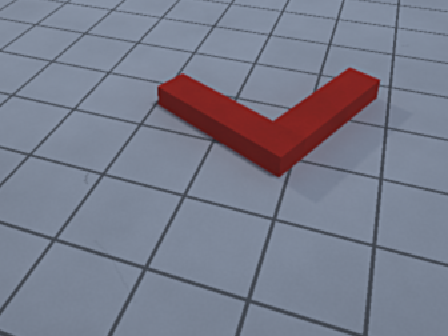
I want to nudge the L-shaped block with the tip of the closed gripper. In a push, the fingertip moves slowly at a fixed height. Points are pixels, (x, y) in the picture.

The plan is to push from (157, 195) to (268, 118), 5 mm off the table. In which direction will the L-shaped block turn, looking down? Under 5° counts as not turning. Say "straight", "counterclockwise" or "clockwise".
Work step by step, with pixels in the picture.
In the picture, it goes mostly right.
The center of mass is at (273, 114).
The push's line passes through the center of mass.
Pushing right, through the center of mass, slides it with almost no turn.
Answer: straight
